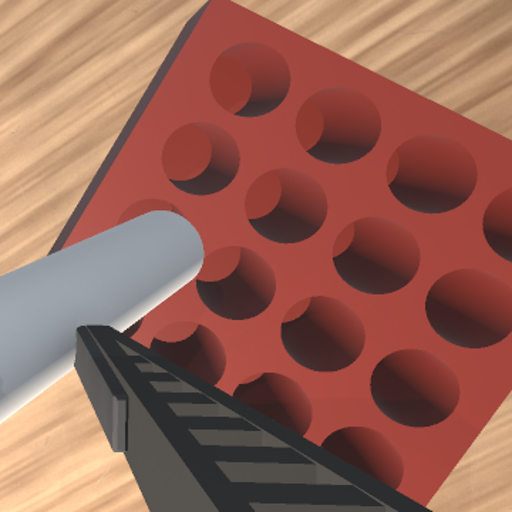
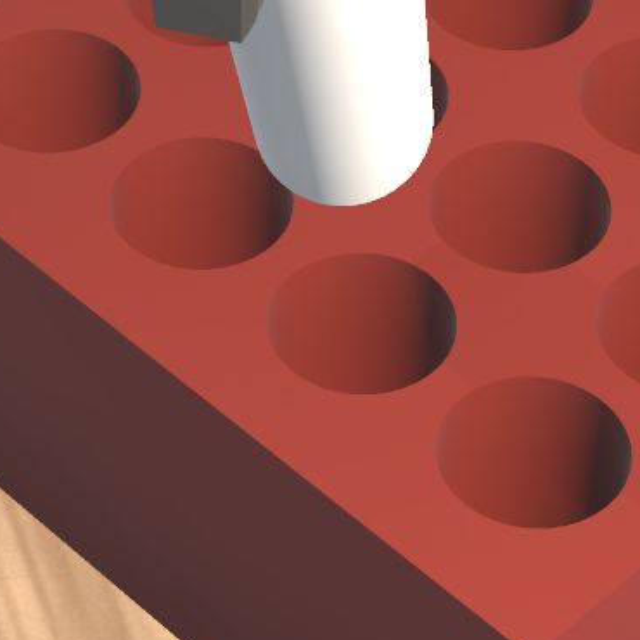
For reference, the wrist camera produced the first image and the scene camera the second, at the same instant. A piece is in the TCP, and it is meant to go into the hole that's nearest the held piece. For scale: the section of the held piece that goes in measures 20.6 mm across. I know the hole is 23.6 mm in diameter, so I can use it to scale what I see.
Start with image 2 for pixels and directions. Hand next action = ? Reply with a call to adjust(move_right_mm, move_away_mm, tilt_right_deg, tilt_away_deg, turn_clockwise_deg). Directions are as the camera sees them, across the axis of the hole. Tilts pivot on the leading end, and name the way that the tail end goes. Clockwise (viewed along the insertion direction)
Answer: adjust(2.8, -0.9, 3, 27, 0)
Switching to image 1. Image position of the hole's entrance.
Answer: (153, 234)
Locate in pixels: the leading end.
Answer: (166, 247)
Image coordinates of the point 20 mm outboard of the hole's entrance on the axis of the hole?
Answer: (159, 247)
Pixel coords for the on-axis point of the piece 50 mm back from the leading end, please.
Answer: (75, 299)
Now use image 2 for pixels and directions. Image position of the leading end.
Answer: (343, 122)
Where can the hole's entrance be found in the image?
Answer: (361, 322)
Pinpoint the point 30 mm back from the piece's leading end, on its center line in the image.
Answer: (327, 29)
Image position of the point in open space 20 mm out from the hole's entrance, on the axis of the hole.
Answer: (365, 208)
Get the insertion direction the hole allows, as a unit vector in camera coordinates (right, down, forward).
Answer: [-0.02, 0.62, 0.79]
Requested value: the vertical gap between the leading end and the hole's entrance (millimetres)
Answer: 33.1 mm
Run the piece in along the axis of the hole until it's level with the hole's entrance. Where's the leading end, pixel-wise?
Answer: (339, 316)
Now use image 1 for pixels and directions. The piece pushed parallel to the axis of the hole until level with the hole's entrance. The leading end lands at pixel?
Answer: (153, 225)
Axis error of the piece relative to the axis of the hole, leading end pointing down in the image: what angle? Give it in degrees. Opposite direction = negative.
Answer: -3
